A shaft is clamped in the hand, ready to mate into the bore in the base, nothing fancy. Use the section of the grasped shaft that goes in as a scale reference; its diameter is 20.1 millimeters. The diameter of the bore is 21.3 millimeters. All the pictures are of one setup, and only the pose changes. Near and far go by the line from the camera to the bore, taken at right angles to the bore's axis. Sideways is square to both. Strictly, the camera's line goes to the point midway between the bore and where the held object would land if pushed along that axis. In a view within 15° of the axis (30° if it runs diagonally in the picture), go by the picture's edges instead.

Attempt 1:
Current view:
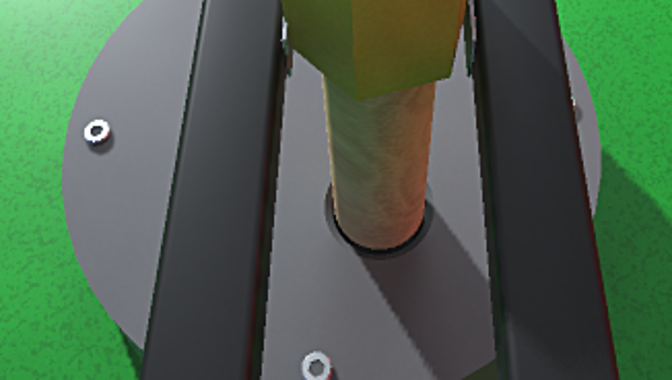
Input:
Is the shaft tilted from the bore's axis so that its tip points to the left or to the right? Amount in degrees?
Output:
0 deg
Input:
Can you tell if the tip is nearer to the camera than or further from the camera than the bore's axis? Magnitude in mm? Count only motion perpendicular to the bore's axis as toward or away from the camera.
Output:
0.0 mm
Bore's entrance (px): [379, 205]
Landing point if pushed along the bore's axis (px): [379, 205]

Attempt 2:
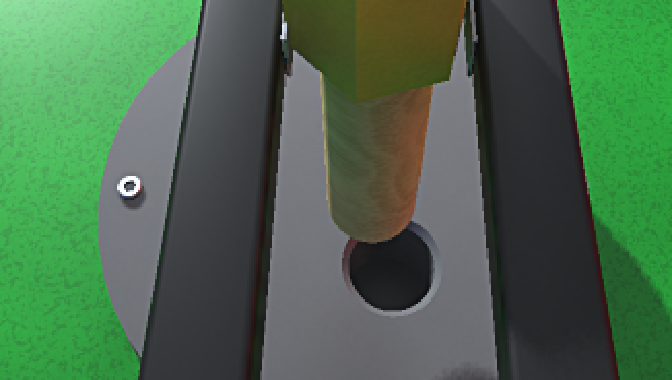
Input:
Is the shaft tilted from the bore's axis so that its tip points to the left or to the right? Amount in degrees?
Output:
Right, 2 deg
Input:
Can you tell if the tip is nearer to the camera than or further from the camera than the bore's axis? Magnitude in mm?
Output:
Further, 3.9 mm
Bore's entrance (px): [392, 264]
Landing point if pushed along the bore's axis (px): [365, 243]

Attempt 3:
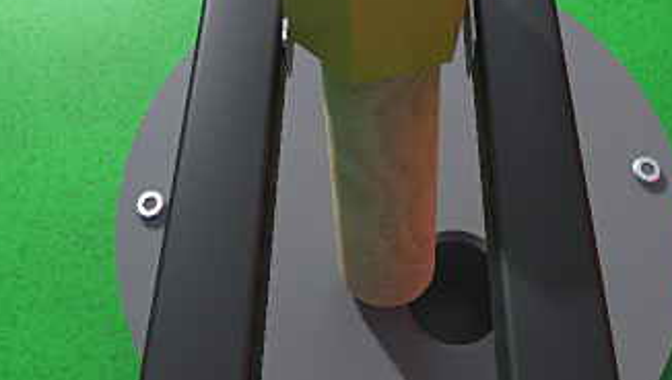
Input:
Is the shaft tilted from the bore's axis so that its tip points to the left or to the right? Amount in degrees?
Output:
Right, 4 deg
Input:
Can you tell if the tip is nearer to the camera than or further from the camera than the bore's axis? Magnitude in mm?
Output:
Further, 2.1 mm
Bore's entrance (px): [456, 288]
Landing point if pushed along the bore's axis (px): [386, 266]

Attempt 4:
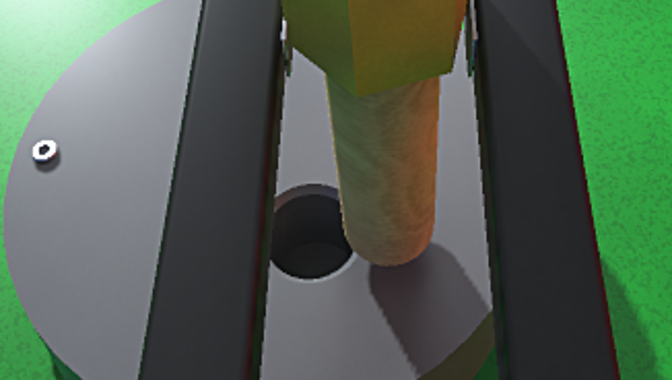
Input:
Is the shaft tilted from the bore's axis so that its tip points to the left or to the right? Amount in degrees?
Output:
Right, 2 deg
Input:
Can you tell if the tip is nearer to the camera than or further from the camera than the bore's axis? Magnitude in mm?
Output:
Nearer, 2.4 mm
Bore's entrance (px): [310, 231]
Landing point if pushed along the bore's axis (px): [388, 236]

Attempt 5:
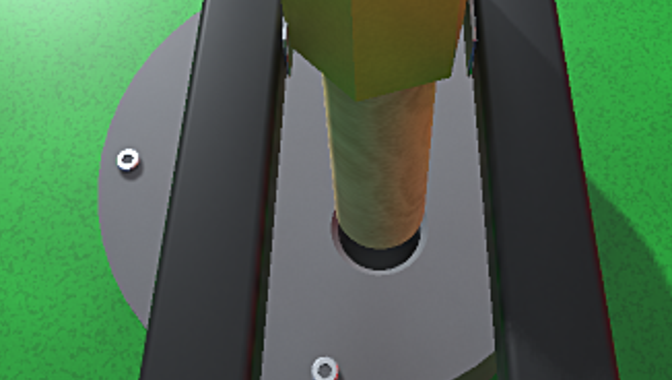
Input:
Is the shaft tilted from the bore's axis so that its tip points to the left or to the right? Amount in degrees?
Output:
0 deg
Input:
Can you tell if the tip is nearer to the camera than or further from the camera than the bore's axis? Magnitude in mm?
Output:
Nearer, 6.3 mm
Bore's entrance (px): [379, 226]
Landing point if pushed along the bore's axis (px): [380, 250]

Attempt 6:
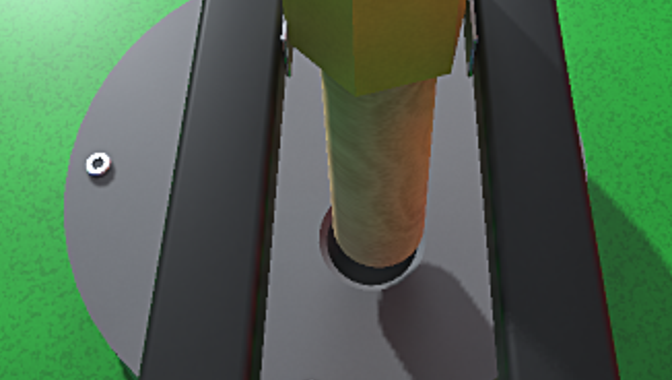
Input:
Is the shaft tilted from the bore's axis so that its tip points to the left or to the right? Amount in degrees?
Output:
0 deg
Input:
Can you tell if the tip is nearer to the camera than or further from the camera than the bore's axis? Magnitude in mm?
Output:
Nearer, 1.5 mm
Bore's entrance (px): [372, 236]
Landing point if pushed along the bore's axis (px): [378, 242]

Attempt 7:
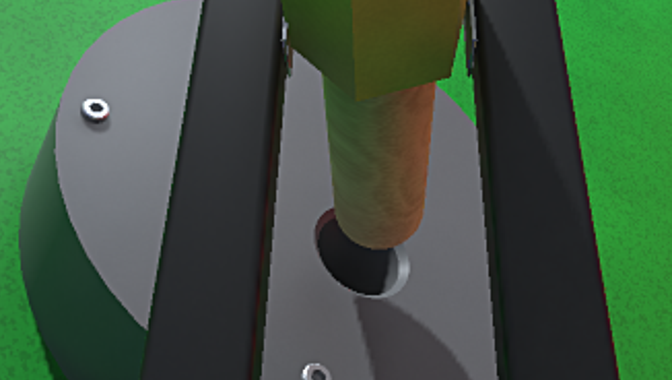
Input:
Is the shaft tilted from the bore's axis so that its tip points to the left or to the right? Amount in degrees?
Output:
Right, 14 deg
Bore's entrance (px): [362, 249]
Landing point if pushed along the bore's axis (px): [350, 244]

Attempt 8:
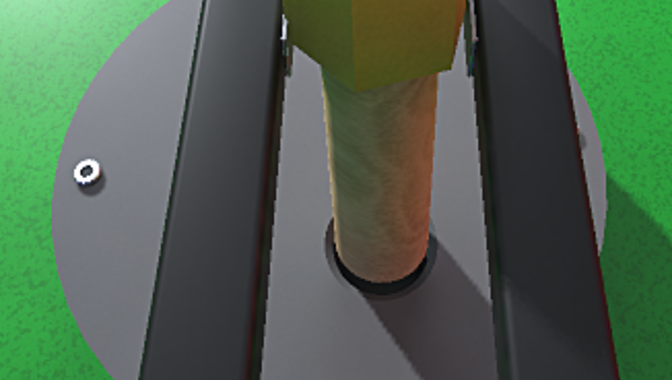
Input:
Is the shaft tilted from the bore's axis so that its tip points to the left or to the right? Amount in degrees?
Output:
0 deg
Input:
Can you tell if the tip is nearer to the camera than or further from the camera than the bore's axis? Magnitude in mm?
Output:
Further, 0.5 mm
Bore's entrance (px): [381, 242]
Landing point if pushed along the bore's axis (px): [381, 240]
